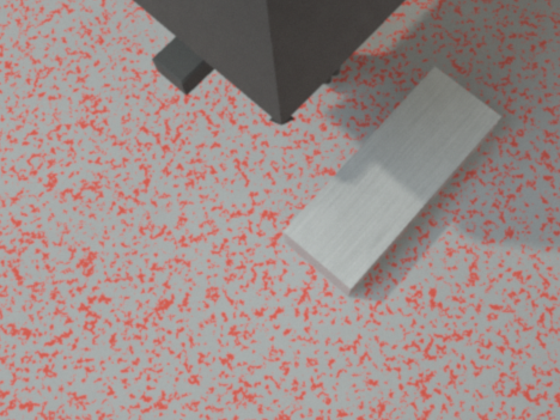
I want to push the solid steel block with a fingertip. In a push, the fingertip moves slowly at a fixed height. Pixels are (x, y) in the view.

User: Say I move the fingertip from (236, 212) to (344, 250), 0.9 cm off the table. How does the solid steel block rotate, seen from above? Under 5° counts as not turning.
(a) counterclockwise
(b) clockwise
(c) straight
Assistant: a
